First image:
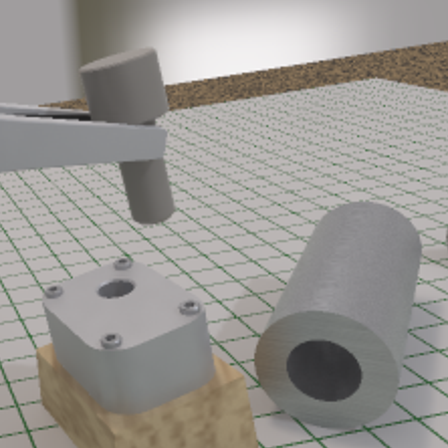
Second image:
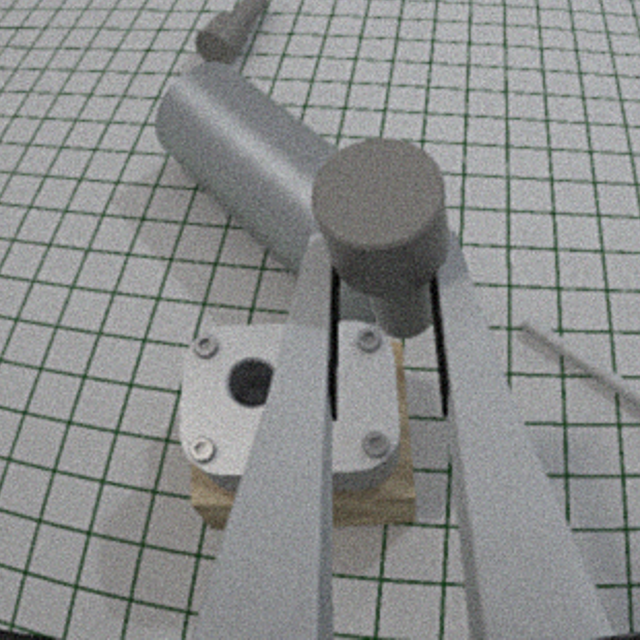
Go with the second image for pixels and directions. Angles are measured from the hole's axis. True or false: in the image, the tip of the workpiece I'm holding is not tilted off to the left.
True
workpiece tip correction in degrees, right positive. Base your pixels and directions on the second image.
-6
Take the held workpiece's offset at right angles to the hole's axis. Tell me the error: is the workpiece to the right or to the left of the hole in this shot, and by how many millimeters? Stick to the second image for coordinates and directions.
To the right, 33.5 millimeters
